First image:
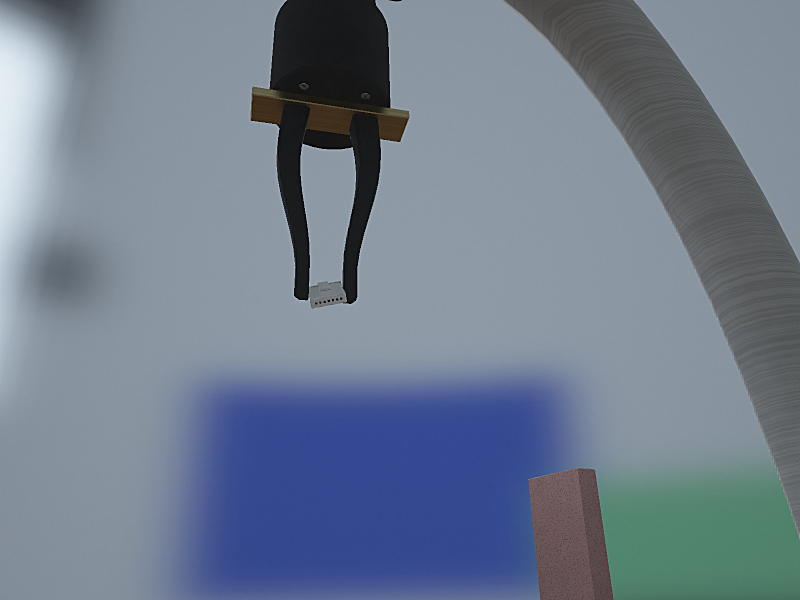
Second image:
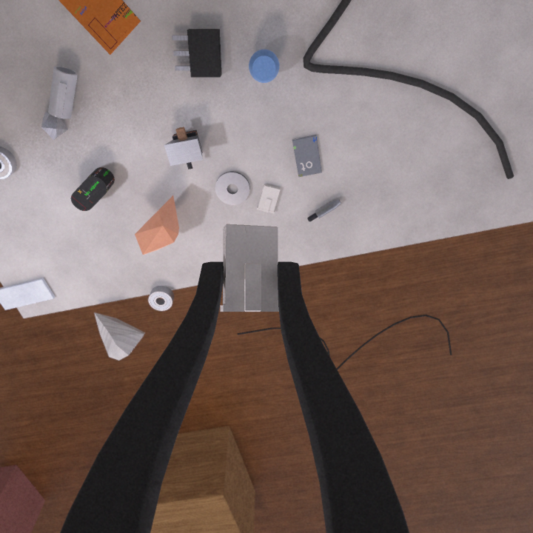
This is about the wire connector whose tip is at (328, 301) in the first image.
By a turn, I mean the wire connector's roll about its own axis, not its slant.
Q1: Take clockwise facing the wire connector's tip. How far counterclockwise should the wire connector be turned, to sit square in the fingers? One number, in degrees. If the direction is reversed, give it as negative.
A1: -16
